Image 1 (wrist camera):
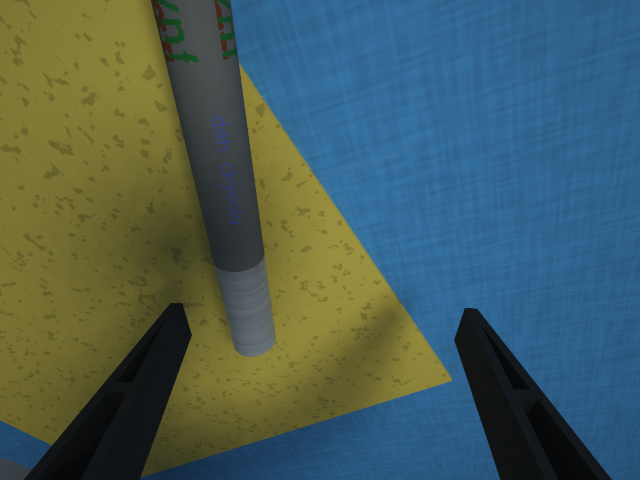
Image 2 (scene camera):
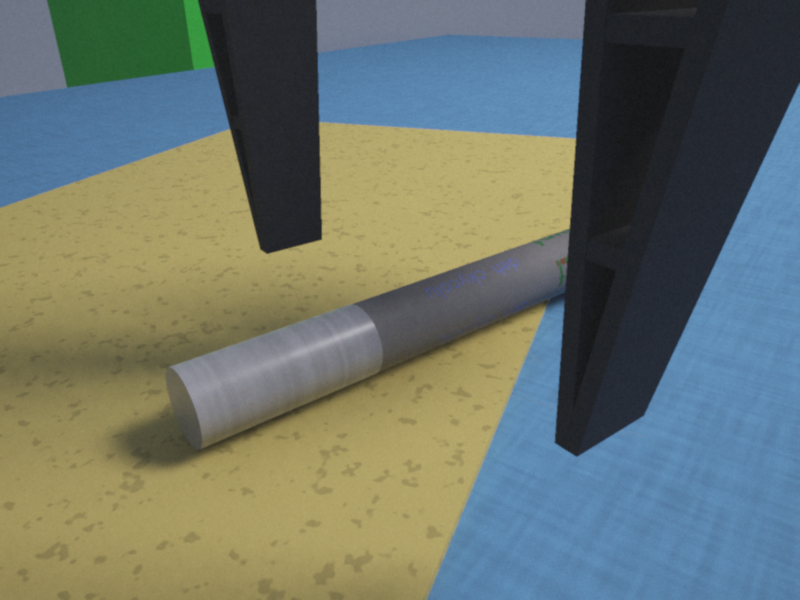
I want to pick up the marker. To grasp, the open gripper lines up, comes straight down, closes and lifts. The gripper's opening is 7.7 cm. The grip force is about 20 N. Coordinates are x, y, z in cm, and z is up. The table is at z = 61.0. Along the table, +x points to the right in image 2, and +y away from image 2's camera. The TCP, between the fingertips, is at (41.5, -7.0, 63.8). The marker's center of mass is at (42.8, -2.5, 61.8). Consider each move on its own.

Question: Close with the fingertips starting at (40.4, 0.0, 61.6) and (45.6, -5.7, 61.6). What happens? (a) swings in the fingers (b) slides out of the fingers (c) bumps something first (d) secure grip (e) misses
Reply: d

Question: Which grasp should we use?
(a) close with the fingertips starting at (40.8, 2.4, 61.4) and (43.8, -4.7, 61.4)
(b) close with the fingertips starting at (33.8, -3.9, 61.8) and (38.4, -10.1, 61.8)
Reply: (a)

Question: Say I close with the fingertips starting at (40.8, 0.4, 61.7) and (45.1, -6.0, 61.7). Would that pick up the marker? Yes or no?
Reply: Yes

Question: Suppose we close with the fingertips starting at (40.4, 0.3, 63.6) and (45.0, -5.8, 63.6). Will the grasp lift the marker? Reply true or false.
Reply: false

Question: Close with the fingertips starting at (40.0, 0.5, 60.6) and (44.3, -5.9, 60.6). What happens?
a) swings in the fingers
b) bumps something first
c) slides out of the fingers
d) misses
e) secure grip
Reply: b

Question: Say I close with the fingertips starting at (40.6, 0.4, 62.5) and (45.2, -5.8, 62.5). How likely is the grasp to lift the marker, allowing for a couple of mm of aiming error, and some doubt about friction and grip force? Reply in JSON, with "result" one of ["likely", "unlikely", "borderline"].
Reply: {"result": "unlikely"}
